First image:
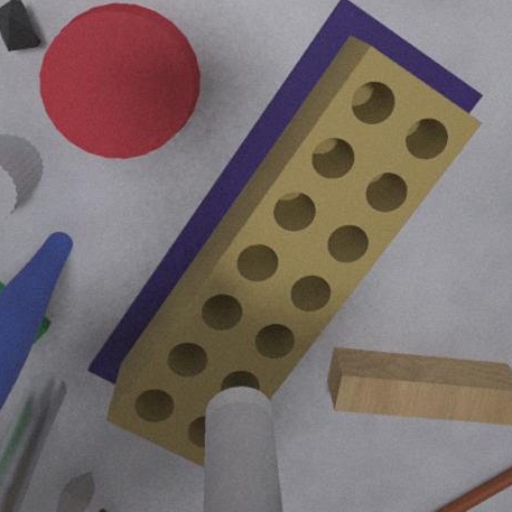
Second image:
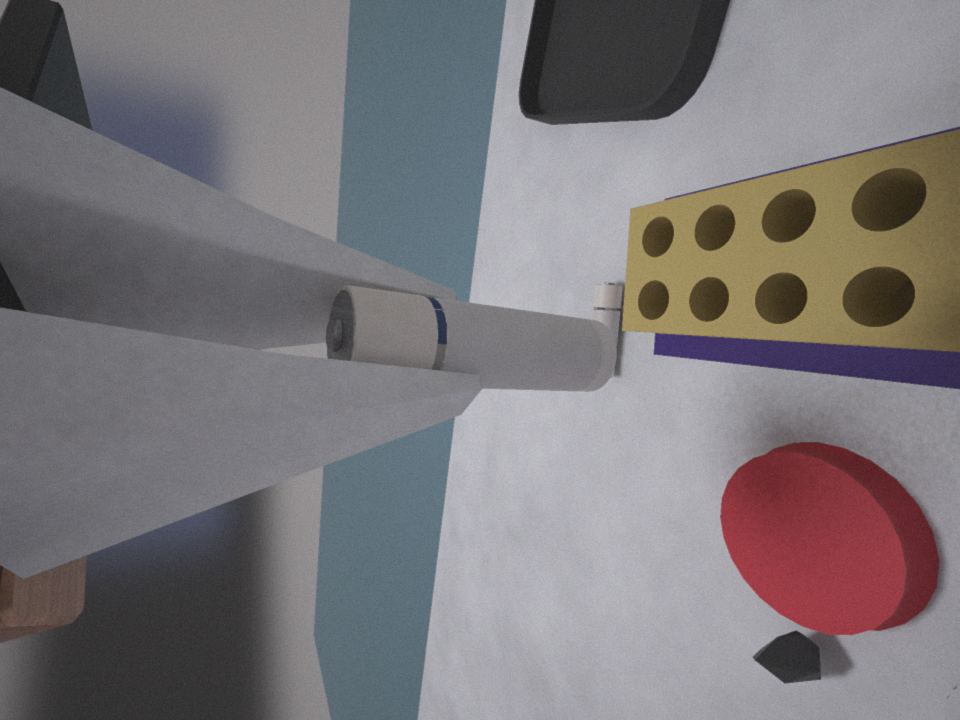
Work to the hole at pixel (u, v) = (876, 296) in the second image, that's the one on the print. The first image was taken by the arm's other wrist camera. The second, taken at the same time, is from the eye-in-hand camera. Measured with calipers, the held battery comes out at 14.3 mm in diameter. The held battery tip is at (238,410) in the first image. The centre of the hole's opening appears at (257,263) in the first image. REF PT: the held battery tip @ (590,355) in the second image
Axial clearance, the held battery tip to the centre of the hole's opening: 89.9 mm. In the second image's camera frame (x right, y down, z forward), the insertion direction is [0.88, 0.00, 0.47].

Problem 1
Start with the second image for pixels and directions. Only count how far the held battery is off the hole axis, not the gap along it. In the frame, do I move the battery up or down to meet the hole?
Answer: up
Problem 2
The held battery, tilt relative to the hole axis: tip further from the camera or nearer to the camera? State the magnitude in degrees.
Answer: further, 3.9°
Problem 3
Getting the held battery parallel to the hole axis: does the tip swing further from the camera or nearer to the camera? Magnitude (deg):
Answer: nearer, 3.9°
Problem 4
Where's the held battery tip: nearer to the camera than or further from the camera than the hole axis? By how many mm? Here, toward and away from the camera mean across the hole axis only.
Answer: further, 8 mm
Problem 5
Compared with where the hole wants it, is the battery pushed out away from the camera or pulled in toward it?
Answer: Pushed out
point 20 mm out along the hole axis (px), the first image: (260,292)
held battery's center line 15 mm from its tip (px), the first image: (241,478)
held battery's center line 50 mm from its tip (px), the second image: (339,334)
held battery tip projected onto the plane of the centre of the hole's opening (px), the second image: (833,356)
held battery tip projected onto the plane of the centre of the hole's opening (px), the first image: (233,224)
